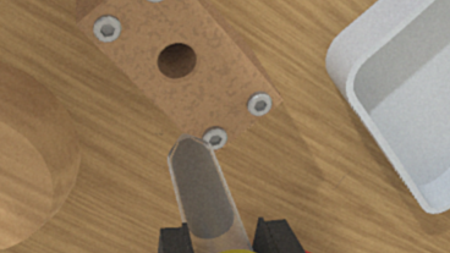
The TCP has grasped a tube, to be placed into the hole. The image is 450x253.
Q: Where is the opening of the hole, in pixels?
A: (177, 62)
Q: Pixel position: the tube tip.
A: (184, 138)
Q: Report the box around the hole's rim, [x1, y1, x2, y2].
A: [157, 44, 197, 80]
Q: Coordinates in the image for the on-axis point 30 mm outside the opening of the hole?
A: (199, 124)
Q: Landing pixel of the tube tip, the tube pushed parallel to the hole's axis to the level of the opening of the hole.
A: (162, 63)
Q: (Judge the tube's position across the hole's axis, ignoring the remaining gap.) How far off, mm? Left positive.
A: 3.7 mm
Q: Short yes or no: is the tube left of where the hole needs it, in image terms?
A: Yes
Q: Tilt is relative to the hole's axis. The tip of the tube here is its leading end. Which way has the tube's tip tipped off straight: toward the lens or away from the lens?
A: Away from the lens, by 5°.
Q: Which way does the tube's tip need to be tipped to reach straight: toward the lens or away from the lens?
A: Toward the lens, by 5°.
